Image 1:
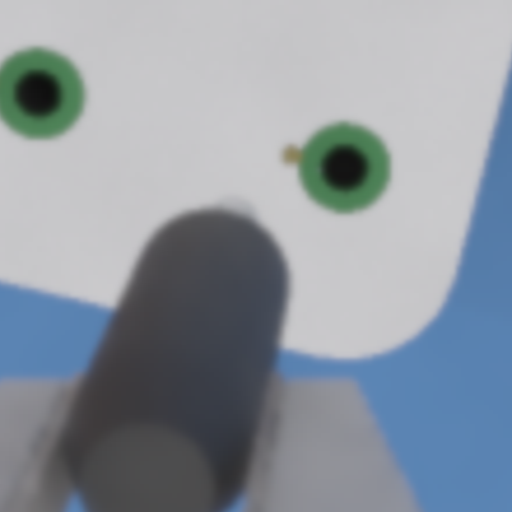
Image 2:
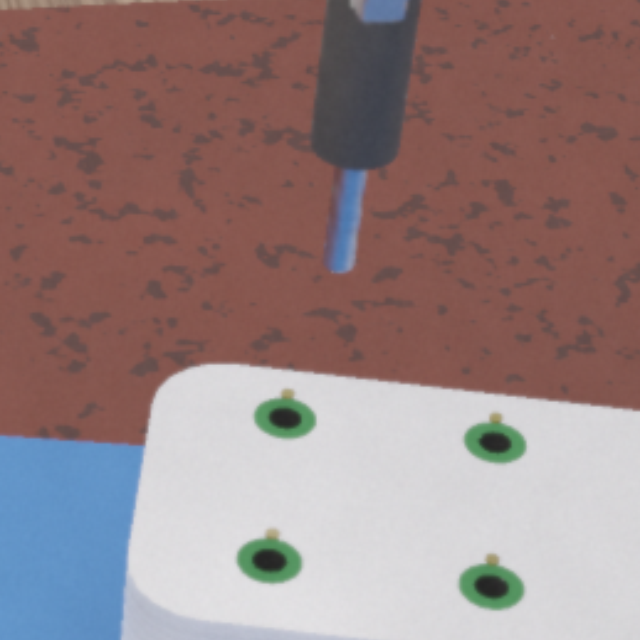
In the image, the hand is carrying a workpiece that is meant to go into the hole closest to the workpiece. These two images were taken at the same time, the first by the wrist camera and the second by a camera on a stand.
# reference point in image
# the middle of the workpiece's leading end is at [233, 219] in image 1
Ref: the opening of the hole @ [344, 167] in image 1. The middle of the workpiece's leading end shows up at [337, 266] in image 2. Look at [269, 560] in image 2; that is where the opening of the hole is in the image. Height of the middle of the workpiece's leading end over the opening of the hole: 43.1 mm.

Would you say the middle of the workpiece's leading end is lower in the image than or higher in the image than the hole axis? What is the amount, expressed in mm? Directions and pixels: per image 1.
Higher, 5.7 mm
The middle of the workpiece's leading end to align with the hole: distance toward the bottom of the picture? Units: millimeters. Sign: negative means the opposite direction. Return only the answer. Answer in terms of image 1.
5.7
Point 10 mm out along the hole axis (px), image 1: [341, 192]
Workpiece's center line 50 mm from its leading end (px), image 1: [161, 442]
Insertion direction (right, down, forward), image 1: [0.00, -0.23, 0.97]
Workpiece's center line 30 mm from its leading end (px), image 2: [366, 57]
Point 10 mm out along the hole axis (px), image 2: [276, 505]
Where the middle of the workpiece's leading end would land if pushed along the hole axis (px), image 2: [302, 523]
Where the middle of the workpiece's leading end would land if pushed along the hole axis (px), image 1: [269, 108]
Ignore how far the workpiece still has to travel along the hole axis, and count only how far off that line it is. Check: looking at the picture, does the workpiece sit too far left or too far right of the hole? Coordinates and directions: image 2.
Too far right
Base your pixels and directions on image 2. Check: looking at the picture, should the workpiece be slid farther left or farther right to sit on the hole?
Farther left
